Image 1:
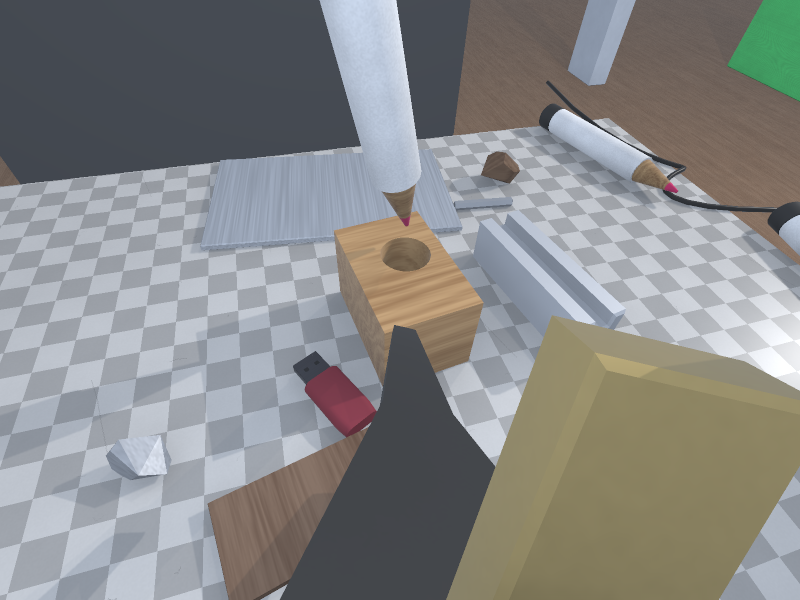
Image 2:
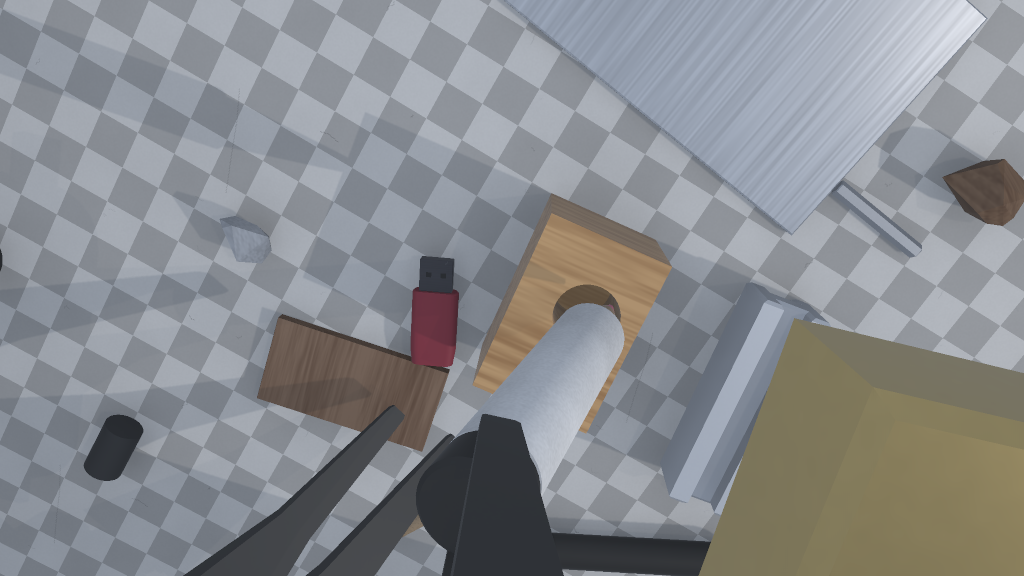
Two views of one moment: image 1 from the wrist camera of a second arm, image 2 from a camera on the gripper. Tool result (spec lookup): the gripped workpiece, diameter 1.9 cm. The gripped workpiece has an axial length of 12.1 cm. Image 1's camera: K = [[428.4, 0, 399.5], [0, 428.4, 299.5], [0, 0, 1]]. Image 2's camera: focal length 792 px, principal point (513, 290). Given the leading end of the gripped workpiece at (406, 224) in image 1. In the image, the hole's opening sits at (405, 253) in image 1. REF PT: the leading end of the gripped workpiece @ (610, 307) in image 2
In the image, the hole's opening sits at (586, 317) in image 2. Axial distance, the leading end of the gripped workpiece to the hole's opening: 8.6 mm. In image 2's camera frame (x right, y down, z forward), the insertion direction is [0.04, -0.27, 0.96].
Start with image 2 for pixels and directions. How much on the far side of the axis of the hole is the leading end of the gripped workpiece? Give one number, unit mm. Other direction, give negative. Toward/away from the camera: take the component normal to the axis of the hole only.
-4
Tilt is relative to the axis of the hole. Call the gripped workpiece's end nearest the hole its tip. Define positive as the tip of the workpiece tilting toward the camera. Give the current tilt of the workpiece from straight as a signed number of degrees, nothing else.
-3
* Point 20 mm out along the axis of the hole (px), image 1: (407, 215)
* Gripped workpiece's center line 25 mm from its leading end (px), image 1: (397, 181)
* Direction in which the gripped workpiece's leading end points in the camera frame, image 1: [0.15, 0.51, 0.85]
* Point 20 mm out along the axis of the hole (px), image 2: (589, 338)
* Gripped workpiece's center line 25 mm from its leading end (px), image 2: (592, 332)
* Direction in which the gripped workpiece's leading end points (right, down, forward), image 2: [0.31, -0.26, 0.92]
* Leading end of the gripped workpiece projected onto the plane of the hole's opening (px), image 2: (608, 299)
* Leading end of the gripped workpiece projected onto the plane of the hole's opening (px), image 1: (405, 240)
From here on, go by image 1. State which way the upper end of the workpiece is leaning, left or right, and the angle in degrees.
Left, 10 degrees
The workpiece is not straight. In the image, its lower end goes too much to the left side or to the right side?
right
